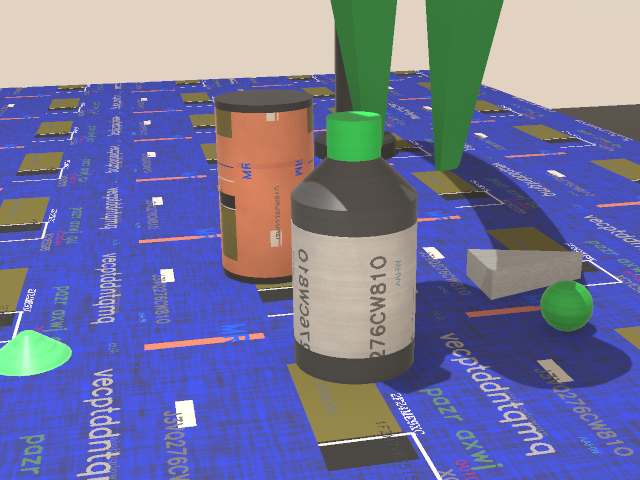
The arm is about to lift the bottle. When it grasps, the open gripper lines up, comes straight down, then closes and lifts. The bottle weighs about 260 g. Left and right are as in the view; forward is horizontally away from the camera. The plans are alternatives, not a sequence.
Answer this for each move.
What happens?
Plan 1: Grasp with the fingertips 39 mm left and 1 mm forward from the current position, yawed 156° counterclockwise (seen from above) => A finger hits the bottle on the way in.
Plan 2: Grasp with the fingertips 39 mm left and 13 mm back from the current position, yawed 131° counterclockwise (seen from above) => It's held firmly, and lifts cleanly.
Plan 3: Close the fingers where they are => The fingers miss it, and close on air.
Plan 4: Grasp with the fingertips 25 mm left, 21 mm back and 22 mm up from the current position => It's held firmly, and lifts cleanly.
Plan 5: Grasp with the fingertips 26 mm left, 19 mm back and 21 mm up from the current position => It's held firmly, and lifts cleanly.
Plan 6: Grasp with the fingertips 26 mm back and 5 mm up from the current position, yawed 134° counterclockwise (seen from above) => The fingers miss it, and close on air.
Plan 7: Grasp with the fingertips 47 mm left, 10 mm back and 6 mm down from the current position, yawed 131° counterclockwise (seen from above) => It slips out of the fingers as they lift.
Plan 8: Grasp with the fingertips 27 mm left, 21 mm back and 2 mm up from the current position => It's held firmly, and lifts cleanly.
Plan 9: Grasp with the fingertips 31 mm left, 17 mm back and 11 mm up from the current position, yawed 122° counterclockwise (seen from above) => It's held firmly, and lifts cleanly.
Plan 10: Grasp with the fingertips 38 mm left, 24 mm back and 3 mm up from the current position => It's held firmly, and lifts cleanly.
